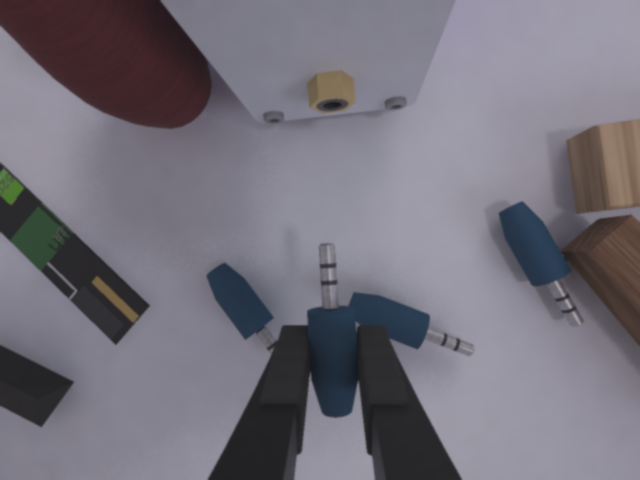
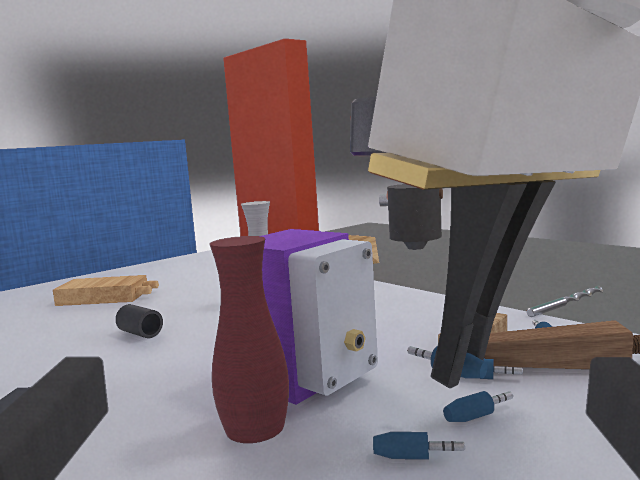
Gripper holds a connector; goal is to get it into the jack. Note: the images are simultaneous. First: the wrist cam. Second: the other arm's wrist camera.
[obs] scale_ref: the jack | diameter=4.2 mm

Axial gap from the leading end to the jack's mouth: 30 mm
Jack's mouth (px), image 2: (359, 341)
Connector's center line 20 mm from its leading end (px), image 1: (332, 338)
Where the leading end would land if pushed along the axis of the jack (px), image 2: (354, 337)
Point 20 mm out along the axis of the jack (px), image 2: (394, 349)
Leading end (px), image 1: (326, 243)
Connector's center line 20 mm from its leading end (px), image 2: (449, 360)
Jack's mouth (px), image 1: (332, 105)
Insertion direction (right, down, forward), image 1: [-0.08, -1.00, 0.03]
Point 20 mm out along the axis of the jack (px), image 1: (339, 195)
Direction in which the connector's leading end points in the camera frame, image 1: [-0.06, -1.00, 0.00]

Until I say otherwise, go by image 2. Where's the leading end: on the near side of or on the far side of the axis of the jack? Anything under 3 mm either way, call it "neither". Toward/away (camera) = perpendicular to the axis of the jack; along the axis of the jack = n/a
Near side

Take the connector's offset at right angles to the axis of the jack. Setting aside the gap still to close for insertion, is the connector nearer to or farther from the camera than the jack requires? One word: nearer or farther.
nearer

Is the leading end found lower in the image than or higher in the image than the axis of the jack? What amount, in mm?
Higher, 1 mm

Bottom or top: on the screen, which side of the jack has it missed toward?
top
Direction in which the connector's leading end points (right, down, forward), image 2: [-0.74, -0.09, 0.67]
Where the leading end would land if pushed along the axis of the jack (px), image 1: (315, 101)
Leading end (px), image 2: (408, 349)
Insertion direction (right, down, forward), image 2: [-0.75, -0.06, 0.66]

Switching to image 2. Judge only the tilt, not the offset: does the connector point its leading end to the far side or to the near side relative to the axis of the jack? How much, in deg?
0°

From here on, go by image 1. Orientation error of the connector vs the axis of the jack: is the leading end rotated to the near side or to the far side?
Near side

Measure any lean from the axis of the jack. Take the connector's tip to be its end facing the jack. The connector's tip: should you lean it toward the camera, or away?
away
